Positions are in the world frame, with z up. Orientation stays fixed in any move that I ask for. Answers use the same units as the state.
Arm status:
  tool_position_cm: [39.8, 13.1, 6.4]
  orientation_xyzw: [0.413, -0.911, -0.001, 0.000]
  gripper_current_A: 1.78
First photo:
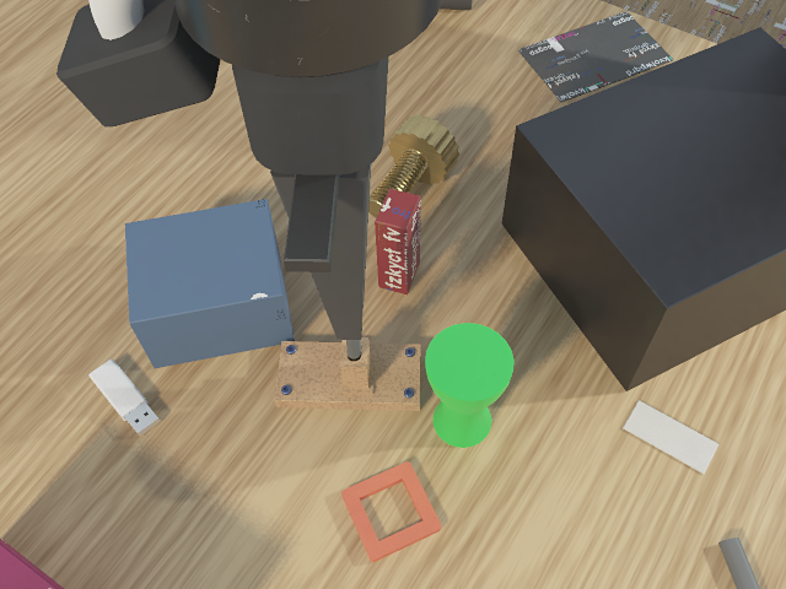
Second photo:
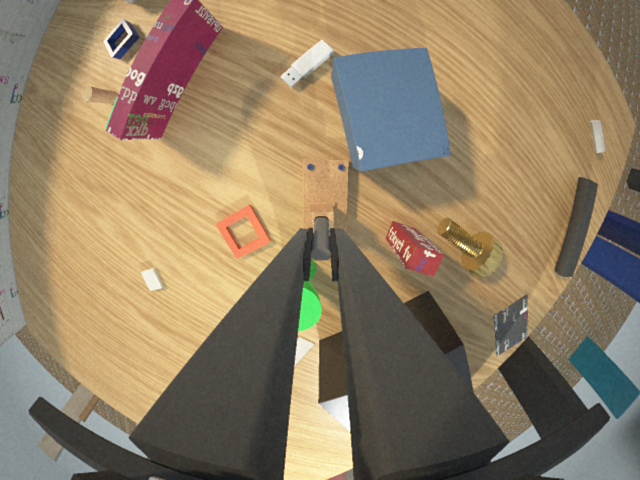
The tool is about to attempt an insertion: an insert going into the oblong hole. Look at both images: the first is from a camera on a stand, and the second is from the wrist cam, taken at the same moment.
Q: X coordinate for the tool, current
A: 39.8 cm

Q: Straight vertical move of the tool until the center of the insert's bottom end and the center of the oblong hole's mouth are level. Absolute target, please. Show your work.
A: Now at [39.8, 13.1, 6.4]
Move by [0.0, 0.0, -0.2]
x: 39.8 + 0.0 = 39.8
y: 13.1 + 0.0 = 13.1
z: 6.4 - 0.2 = 6.2
=> [39.8, 13.1, 6.2]
